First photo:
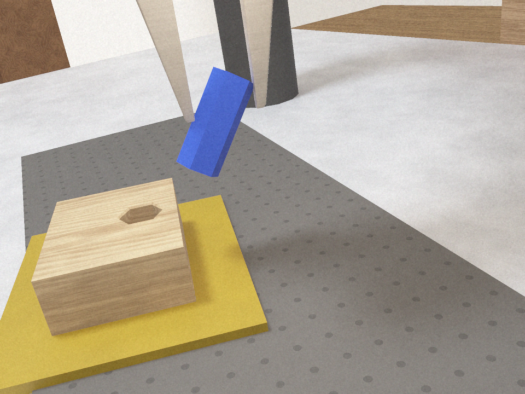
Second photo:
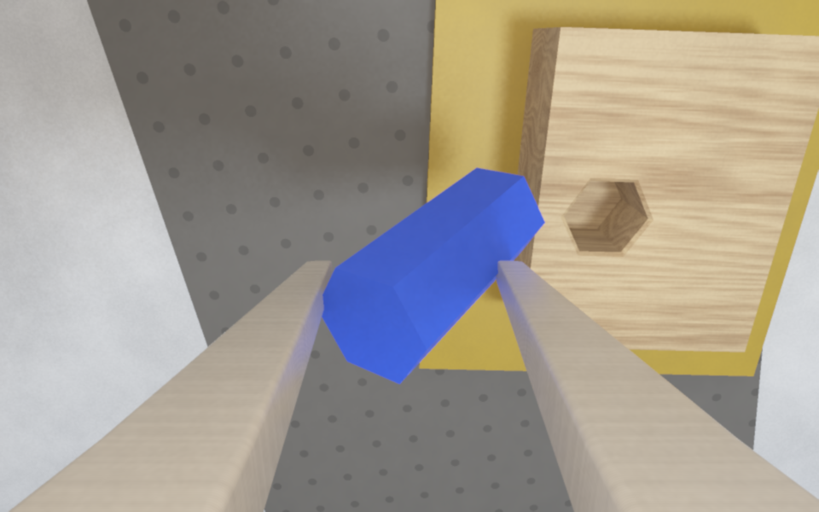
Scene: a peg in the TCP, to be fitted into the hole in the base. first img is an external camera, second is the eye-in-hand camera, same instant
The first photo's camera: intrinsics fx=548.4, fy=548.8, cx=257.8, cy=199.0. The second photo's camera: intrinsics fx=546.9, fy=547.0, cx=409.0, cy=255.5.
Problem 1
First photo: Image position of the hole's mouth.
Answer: (140, 212)

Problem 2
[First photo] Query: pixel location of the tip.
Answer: (197, 169)

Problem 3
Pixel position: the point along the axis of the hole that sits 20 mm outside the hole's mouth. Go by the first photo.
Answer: (131, 179)

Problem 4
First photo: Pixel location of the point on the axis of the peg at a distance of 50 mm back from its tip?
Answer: (233, 78)

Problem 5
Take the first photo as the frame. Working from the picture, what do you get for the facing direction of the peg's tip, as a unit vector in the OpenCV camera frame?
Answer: [-0.38, 0.92, 0.14]

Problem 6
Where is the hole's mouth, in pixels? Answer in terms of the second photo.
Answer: (607, 218)

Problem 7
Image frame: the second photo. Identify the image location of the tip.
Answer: (497, 211)

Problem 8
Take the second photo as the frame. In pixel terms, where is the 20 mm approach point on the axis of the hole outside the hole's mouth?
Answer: (635, 243)

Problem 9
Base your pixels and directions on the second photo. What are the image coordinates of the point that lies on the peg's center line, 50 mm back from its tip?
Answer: (374, 322)

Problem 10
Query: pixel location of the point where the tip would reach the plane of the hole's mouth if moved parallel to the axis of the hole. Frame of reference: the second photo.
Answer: (486, 189)

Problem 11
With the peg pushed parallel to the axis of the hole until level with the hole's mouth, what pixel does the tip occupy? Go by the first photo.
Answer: (204, 204)

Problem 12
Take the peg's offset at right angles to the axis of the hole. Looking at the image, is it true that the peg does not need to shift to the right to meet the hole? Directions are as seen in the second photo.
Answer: No

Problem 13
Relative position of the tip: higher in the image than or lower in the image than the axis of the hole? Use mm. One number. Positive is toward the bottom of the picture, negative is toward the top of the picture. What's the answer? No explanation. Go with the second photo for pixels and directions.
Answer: -8.5

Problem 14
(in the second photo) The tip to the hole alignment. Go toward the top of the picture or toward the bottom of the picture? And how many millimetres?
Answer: down, 8.5 mm

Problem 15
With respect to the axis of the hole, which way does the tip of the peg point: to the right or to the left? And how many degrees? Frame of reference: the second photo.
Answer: right, 34°

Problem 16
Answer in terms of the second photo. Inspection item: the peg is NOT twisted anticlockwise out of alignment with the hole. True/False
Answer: False

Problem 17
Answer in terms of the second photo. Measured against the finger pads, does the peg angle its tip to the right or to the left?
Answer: right

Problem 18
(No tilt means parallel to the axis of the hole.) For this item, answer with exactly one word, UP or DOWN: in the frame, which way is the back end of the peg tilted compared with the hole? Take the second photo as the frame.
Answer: DOWN

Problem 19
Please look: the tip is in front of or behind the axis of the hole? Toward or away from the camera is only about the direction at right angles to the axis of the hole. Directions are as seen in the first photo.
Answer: in front

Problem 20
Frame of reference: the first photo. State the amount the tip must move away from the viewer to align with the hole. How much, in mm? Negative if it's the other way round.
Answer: 8.6

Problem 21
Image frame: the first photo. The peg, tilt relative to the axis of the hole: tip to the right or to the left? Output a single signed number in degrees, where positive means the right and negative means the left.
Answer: -34

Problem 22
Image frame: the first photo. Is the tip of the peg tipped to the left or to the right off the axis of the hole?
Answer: left
